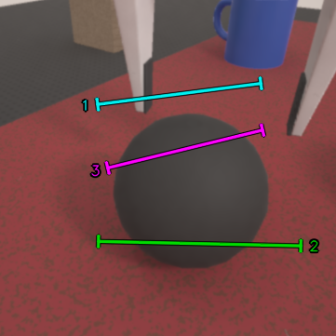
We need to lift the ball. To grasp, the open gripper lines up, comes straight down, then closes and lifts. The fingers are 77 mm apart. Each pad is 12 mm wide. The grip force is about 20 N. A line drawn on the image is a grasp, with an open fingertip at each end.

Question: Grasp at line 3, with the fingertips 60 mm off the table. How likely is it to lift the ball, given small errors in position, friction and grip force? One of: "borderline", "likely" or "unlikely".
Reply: unlikely
